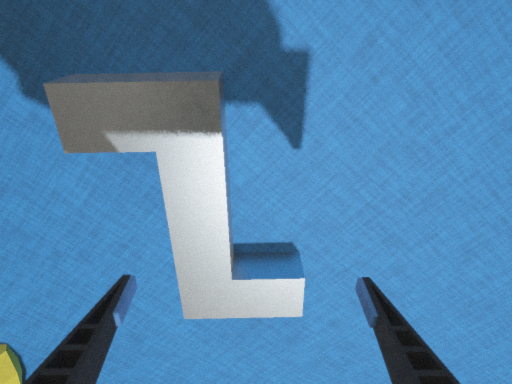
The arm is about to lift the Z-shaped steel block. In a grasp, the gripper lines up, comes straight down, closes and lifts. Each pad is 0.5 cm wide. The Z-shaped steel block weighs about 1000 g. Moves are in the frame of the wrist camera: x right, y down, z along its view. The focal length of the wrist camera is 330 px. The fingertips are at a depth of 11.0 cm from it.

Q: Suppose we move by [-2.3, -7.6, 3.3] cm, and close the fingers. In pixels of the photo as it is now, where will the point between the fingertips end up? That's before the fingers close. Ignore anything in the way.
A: [195, 84]

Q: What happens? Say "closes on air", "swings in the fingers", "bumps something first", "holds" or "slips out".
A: bumps something first
